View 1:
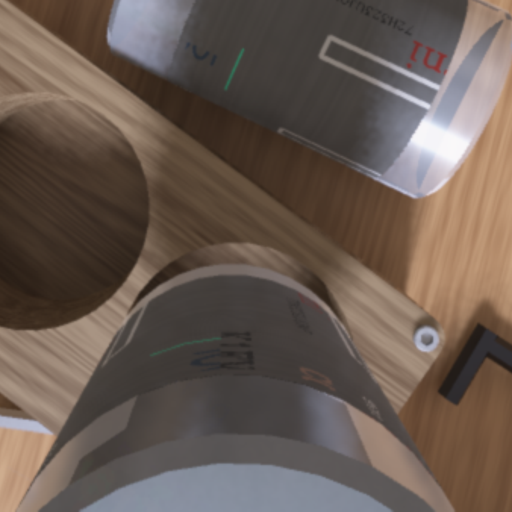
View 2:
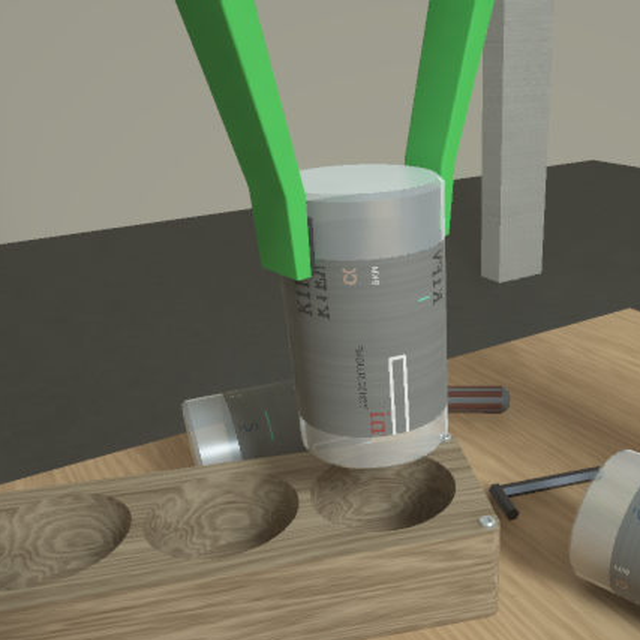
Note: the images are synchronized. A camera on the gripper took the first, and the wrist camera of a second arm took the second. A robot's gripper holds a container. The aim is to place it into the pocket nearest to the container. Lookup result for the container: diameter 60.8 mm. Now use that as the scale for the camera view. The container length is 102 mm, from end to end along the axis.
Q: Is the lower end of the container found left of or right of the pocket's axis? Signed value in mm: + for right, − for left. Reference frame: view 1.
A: -1
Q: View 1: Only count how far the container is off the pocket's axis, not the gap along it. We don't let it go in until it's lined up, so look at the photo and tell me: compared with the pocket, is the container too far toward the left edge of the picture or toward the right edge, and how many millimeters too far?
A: Toward the left edge, 1 mm
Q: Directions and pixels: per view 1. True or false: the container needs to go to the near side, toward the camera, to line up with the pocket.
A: False
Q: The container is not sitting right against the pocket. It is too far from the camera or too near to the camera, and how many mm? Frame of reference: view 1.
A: Too near to the camera, by 1 mm.
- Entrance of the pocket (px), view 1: [235, 365]
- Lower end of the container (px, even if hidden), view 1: [231, 397]
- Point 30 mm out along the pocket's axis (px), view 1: [237, 404]
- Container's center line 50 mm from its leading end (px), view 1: [233, 505]
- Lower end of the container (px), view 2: [375, 433]
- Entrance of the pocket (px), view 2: [383, 488]
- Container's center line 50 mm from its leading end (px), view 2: [367, 319]
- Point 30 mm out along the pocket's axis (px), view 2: [378, 428]
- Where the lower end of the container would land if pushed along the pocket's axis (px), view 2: [379, 488]
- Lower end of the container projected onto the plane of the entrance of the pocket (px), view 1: [230, 361]
